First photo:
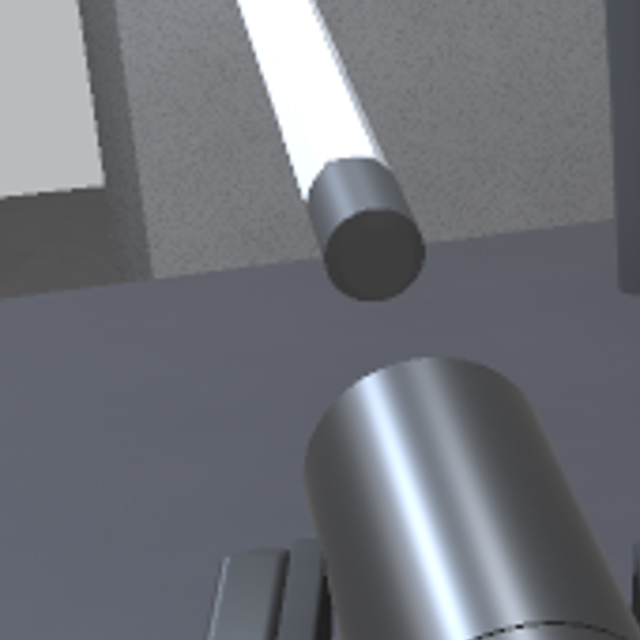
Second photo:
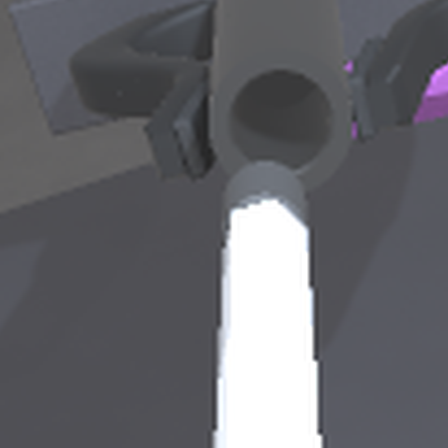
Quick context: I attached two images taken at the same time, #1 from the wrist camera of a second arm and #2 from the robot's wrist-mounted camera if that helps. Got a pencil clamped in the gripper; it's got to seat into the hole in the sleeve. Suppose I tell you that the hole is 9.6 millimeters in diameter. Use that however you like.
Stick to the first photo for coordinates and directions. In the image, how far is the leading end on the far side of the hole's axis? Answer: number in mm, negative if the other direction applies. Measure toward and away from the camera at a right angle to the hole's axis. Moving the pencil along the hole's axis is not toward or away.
-0.6
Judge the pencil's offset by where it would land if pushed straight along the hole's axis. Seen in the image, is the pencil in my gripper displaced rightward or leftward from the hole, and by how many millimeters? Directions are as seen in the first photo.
Rightward, 1.6 mm
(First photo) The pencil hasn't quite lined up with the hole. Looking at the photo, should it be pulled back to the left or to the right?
It should be pulled back to the left.
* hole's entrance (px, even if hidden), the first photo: (425, 466)
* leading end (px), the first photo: (377, 262)
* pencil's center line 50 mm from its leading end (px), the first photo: (286, 27)
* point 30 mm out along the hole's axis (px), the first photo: (346, 245)
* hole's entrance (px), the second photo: (280, 124)
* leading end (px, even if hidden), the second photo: (264, 198)
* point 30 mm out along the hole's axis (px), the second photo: (283, 224)
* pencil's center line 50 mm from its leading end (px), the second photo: (266, 433)
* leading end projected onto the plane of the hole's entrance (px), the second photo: (264, 118)
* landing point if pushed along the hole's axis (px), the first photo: (449, 448)
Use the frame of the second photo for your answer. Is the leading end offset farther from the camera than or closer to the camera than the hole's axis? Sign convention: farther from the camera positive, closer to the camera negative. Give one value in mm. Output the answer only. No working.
-0.6
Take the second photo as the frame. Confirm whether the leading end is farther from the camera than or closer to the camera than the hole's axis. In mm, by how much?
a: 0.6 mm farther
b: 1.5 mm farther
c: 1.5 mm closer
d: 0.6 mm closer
d
